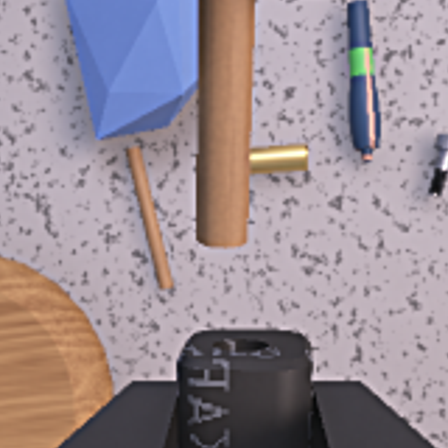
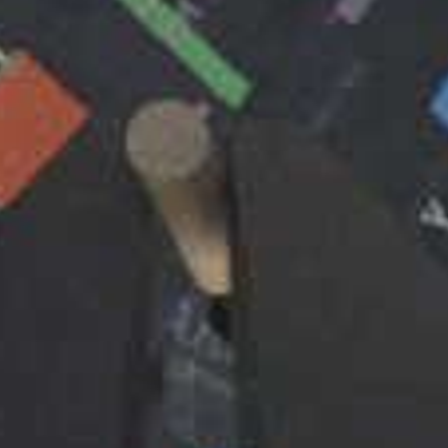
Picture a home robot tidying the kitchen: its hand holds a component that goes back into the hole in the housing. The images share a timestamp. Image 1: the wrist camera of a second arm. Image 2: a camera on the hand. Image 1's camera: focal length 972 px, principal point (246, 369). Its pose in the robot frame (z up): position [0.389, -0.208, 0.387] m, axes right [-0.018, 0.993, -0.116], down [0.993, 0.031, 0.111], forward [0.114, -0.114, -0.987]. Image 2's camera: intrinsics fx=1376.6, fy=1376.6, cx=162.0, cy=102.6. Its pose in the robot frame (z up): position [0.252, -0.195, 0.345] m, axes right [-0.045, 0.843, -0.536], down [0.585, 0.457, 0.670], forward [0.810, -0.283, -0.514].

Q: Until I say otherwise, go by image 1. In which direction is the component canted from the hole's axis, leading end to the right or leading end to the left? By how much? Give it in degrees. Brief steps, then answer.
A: Leading end at (221, 239)
20 mm back along its center line: (225, 61)
If it were straight, that would be at (221, 58)
The difference has a component of 4.2 px to the right
At about 9.19 px/mm, that's 4.2 / 9.19 = 0.5 mm
Its rear end leans asin(0.5 / 20) = 1° that way, so its leading end points to the left
So: 1° left
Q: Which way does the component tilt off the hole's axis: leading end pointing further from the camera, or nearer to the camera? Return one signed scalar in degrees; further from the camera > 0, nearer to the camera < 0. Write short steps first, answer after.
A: If it were straight, the component would be seen about 84° from end-on
It's seen about 70° from end-on
Its rear end leans 84 - 70 = 14° nearer to the camera, so its leading end points further from the camera
So: 14
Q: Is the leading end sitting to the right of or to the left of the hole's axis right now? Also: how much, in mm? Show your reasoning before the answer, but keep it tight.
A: Leading end at (221, 239), hole at (240, 345)
Gap along the axis ≈ 12.6 mm
Pushed straight in, it lands at (222, 345)
Its miss has a component of 18.3 px to the left
Scale that way ≈ 8.39 px/mm
Offset = 18.3 / 8.39 = 2.2 mm
So: 2.2 mm left
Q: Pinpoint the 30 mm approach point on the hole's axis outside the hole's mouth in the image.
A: (241, 83)
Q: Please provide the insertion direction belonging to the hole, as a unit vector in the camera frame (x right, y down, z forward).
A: [0.00, 0.97, 0.24]
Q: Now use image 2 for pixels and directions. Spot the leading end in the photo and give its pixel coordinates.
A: (219, 267)
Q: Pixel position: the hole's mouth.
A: (234, 314)
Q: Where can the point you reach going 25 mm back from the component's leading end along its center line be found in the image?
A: (201, 223)
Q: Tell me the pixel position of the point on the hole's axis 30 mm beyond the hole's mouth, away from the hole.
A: (241, 206)
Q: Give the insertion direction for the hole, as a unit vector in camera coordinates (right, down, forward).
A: [0.02, 0.50, 0.87]
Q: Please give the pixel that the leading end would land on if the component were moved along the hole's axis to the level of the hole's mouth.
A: (217, 308)
